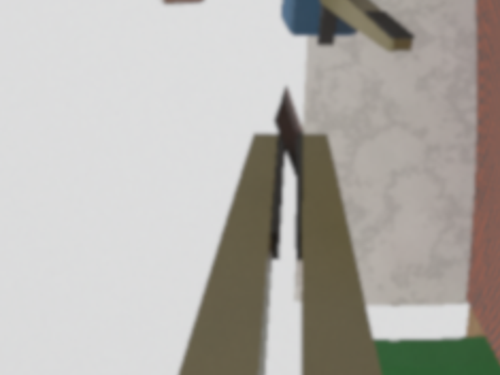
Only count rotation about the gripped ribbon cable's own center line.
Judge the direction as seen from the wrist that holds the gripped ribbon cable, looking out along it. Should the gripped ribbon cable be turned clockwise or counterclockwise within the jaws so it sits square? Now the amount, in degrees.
Clockwise, 18°

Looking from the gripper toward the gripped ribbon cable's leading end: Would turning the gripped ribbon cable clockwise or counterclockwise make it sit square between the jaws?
Clockwise

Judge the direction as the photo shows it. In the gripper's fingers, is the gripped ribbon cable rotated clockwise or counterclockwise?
Counterclockwise

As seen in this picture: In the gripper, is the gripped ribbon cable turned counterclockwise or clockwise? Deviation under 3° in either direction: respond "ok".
Counterclockwise
